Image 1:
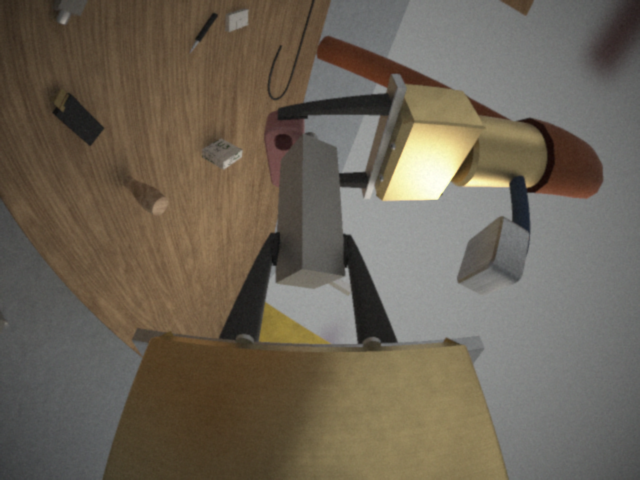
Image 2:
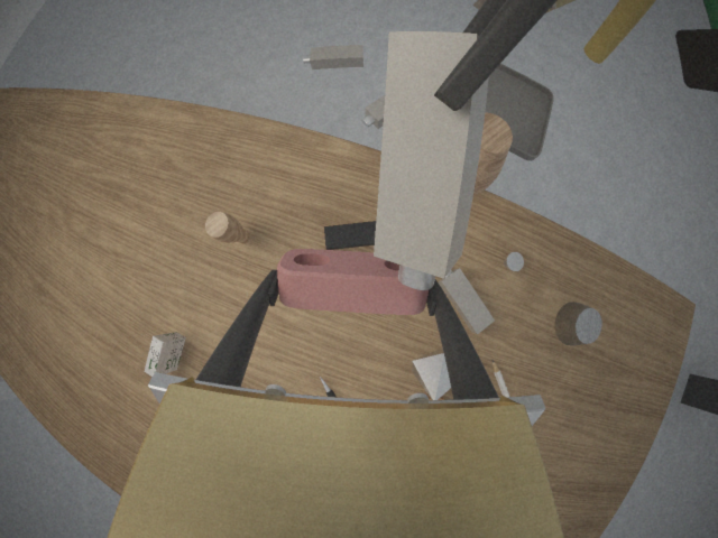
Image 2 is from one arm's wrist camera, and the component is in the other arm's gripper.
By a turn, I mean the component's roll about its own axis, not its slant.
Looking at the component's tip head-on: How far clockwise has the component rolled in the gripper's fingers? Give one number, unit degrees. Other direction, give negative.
-31

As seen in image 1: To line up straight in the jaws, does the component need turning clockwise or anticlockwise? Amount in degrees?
anticlockwise, 31°

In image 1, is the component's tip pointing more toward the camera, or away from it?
away
